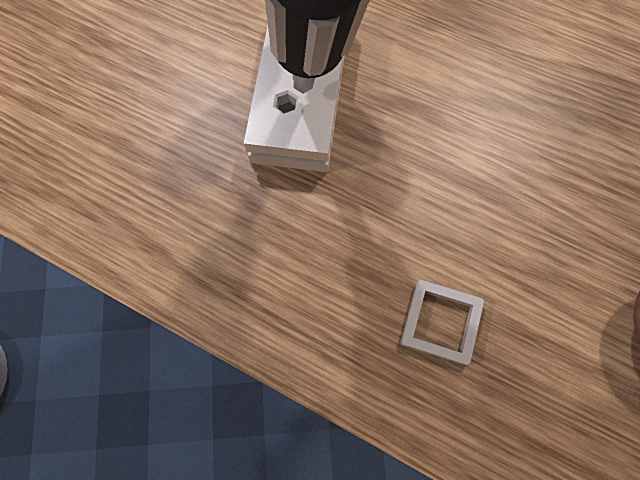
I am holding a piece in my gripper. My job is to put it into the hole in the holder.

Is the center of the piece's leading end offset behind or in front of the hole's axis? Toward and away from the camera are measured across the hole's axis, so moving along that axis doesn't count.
Behind
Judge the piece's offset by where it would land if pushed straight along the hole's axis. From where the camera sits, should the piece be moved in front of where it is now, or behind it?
in front
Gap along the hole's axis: 8.5 mm
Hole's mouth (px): (285, 102)
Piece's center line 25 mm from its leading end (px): (305, 63)
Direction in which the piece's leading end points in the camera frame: [-0.07, -0.08, 0.99]
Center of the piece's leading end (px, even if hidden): (303, 83)
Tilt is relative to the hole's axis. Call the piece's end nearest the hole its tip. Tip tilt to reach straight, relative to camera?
21.5° toward the camera.
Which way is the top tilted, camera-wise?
Toward the camera.
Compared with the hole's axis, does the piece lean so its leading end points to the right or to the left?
Left
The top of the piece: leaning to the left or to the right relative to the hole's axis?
Right
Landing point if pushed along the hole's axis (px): (304, 96)
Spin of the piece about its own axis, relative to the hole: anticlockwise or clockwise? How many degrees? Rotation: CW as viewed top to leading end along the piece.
Anticlockwise, 7.6 deg
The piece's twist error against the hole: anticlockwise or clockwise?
The twist error is anticlockwise.
